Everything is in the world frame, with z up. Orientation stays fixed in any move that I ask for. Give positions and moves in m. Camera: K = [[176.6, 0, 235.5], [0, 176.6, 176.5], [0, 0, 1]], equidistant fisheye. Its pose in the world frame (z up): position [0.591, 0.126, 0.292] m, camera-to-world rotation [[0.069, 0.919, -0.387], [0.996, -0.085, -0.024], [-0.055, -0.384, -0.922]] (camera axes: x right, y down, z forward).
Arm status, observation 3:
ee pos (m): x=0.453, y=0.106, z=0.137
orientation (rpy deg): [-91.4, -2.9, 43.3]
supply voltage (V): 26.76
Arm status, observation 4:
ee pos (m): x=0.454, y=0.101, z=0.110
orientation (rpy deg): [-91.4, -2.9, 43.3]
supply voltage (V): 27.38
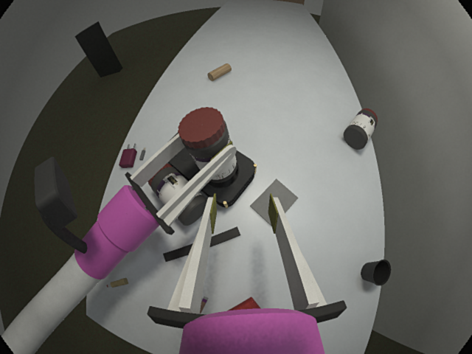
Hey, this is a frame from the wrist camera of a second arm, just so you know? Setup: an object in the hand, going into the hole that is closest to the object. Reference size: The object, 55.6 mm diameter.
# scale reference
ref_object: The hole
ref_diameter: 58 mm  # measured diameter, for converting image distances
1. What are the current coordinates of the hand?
x=0.454, y=0.101, z=0.110
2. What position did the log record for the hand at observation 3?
x=0.453, y=0.106, z=0.137
